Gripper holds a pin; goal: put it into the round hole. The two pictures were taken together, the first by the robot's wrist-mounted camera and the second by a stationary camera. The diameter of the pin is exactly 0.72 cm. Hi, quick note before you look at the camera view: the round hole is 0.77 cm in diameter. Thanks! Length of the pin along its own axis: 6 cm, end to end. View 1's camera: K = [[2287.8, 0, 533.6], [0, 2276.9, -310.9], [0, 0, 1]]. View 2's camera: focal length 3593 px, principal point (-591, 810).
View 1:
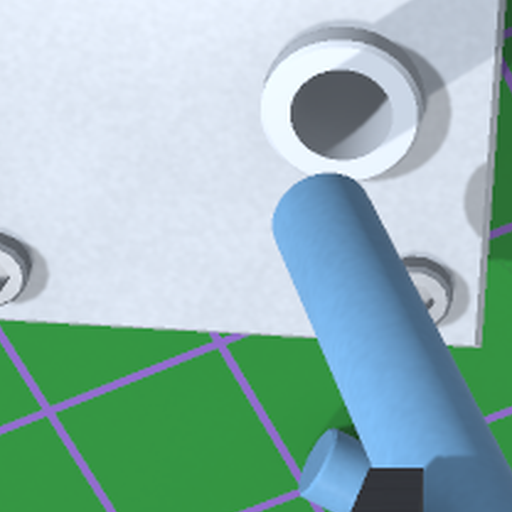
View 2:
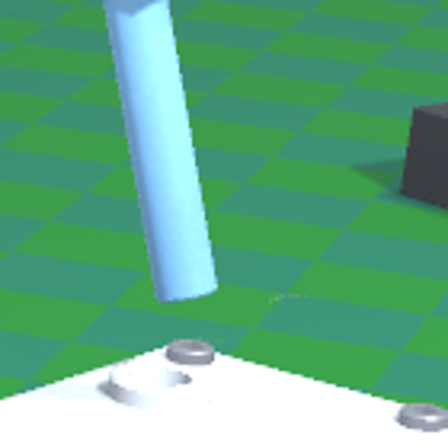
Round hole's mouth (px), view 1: (341, 115)
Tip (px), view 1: (320, 216)
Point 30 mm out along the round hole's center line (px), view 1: (303, 353)
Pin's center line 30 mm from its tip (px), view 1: (438, 462)
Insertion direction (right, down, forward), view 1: [0.00, -0.32, 0.95]
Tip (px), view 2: (187, 296)
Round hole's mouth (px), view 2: (160, 376)
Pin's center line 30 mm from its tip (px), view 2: (143, 47)
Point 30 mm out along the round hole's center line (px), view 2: (191, 131)
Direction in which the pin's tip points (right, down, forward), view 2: [0.22, 0.95, 0.22]
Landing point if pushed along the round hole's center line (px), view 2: (177, 373)
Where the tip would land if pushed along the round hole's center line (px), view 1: (332, 147)

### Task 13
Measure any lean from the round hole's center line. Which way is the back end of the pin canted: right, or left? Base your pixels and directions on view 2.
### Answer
It's canted left.

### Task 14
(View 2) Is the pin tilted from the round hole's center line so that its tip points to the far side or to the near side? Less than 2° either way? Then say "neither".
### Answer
Near side

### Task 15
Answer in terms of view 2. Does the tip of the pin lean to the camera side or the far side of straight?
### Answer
It leans to the camera side, by 7°.

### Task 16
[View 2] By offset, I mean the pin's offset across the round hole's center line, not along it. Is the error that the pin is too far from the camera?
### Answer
Yes

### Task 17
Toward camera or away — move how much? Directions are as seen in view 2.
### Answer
2.0 mm toward the camera.
